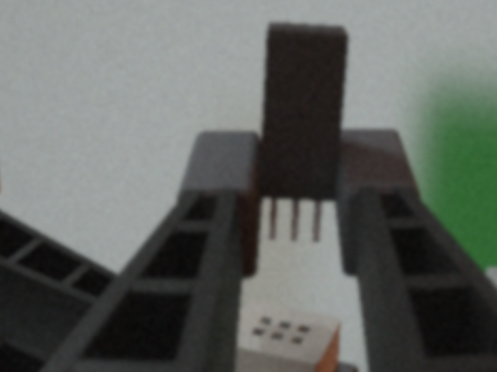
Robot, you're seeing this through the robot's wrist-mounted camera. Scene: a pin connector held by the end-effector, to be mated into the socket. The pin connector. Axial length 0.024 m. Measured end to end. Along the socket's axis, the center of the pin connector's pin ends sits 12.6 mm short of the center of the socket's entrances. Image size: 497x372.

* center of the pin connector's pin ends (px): (294,235)
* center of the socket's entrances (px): (281,330)
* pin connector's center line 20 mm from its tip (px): (304,67)
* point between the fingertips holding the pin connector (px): (298,168)
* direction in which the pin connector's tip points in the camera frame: [-0.06, 0.95, 0.29]
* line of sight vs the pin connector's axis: 65°
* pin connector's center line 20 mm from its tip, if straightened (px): (294,70)
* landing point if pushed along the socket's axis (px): (294,323)
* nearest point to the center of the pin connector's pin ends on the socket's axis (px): (280,241)

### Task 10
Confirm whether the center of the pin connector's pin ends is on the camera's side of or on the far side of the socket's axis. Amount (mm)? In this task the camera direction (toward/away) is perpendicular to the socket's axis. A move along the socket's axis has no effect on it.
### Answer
far side, 1.6 mm

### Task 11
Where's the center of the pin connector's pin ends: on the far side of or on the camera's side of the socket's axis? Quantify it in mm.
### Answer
far side, 1.6 mm

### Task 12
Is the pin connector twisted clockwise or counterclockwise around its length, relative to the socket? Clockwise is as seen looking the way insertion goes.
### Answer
counterclockwise

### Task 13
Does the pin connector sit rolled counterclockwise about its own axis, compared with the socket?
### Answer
yes

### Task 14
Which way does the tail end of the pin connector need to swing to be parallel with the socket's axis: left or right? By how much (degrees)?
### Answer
left, 3°

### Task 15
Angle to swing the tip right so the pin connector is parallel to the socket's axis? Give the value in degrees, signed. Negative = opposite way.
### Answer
3

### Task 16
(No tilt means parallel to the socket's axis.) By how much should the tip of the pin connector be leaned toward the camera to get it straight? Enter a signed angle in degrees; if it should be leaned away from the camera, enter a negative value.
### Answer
-4°

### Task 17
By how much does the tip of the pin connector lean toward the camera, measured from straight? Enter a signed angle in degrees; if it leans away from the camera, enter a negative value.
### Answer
4°

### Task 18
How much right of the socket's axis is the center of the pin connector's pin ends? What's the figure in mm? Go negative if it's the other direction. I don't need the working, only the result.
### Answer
1.5

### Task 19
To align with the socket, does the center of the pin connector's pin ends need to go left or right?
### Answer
left
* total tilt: 5°
